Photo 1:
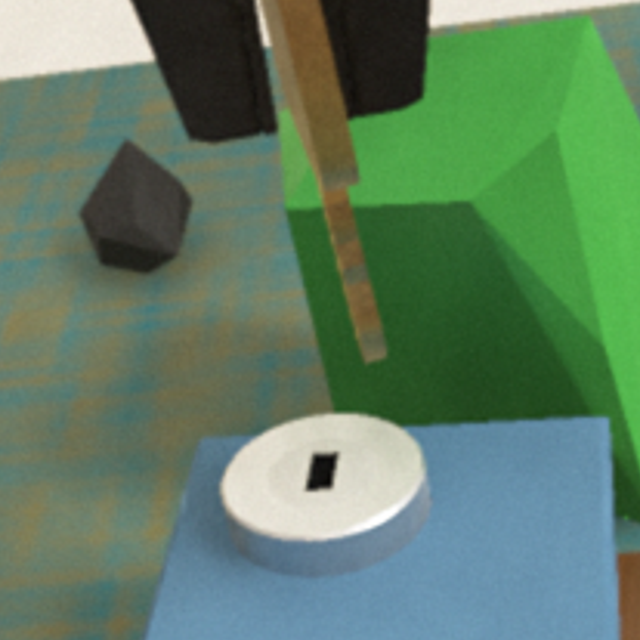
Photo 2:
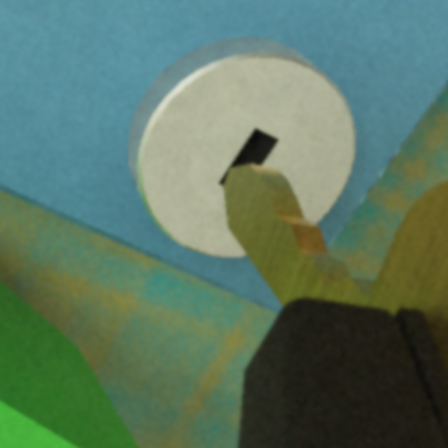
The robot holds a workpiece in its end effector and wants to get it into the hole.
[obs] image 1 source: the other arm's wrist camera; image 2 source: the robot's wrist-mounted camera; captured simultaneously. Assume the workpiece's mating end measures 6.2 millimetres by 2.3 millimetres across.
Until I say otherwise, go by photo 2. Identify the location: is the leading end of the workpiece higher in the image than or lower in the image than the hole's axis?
Higher

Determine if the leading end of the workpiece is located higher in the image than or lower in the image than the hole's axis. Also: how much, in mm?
Higher, 5 mm

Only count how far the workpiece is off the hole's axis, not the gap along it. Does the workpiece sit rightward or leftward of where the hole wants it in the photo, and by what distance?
Leftward, 6 mm

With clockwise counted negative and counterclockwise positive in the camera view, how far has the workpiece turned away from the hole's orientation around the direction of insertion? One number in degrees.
+17°

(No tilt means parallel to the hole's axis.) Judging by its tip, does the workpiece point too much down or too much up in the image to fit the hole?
up

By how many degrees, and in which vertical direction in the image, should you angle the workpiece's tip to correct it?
2° down

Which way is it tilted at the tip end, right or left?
left

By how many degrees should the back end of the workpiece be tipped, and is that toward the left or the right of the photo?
4°, toward the left.
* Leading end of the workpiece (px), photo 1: [374, 355]
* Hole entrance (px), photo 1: [322, 471]
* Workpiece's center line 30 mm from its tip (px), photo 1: [306, 82]
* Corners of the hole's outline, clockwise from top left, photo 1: [312, 453], [339, 452], [332, 490], [304, 491]
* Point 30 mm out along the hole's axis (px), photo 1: [276, 229]
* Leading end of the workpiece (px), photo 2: [239, 179]
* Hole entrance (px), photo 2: [248, 161]
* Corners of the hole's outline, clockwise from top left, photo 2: [254, 126], [279, 139], [242, 195], [217, 183]
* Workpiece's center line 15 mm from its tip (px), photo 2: [314, 275]
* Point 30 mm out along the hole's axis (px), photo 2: [370, 324]
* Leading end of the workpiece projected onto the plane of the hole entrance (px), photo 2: [192, 112]
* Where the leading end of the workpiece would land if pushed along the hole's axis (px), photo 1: [393, 478]
